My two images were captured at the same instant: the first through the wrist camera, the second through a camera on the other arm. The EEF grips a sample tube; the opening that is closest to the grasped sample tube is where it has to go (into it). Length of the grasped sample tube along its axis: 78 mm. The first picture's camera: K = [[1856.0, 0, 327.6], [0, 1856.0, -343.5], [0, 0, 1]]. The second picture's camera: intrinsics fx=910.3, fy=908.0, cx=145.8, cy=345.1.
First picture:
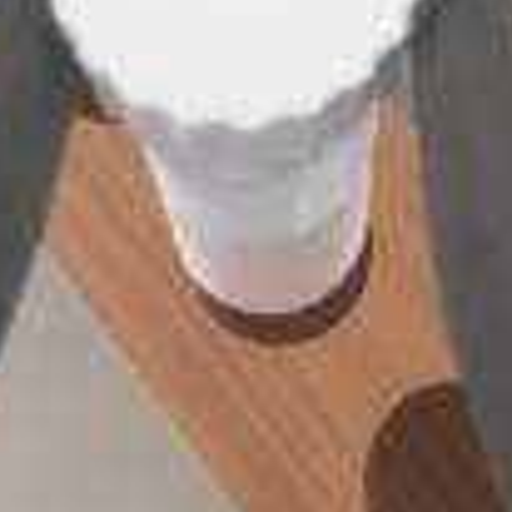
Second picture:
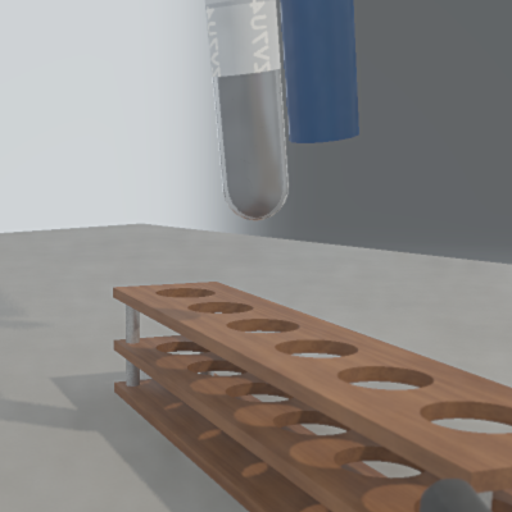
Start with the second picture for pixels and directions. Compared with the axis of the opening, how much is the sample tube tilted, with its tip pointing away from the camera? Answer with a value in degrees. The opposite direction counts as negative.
7

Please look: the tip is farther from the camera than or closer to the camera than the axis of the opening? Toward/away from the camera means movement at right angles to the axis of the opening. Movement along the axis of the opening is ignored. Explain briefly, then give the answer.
Tip at (258, 219), opening at (263, 325)
Gap along the axis ≈ 29.2 mm
Pushed straight in, it lands at (255, 324)
Its miss has a component of 0.7 px farther from the camera
Scale that way ≈ 0.7 px/mm
Offset = 0.7 / 0.7 = 1.0 mm
Final answer: Farther

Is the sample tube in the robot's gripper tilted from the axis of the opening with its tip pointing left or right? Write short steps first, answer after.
Tip at (258, 219)
50 mm back along its center line: (242, 25)
If it were straight, that would be at (262, 25)
The difference has a component of 19.9 px left
At about 3.93 px/mm, that's 19.9 / 3.93 = 5.1 mm
Its rear end leans asin(5.1 / 50) = 6° that way, so its tip points right
Final answer: Right
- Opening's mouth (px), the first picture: (279, 247)
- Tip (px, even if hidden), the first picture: (272, 232)
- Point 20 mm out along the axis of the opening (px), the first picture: (260, 233)
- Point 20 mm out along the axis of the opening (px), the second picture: (264, 253)
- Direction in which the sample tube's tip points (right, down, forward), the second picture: [0.12, 0.94, 0.31]
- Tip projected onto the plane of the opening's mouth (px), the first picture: (299, 252)
